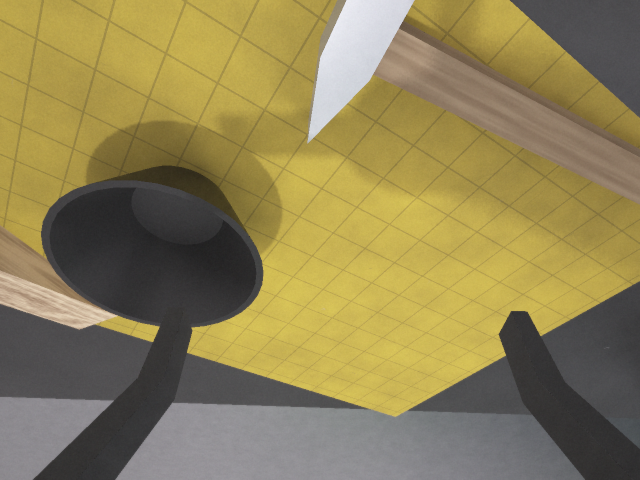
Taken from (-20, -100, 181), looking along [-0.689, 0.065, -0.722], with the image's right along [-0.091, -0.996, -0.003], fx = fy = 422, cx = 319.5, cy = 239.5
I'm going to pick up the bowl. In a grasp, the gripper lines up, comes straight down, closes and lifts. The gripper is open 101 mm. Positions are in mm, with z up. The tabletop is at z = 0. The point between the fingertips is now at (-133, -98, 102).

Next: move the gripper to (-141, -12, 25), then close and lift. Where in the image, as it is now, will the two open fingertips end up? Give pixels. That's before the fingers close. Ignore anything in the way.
(54, 206) and (265, 208)

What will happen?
It's held firmly, and lifts cleanly.

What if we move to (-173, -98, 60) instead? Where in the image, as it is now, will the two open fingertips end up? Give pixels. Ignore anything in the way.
(236, 295) and (457, 298)

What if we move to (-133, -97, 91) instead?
(192, 292) and (490, 296)

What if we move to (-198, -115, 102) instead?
(274, 408) and (512, 410)

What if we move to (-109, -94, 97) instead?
(154, 259) and (502, 263)

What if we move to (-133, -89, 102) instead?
(158, 321) and (473, 324)

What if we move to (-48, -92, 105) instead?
(3, 55) and (572, 64)

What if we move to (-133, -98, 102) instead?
(187, 319) and (502, 323)
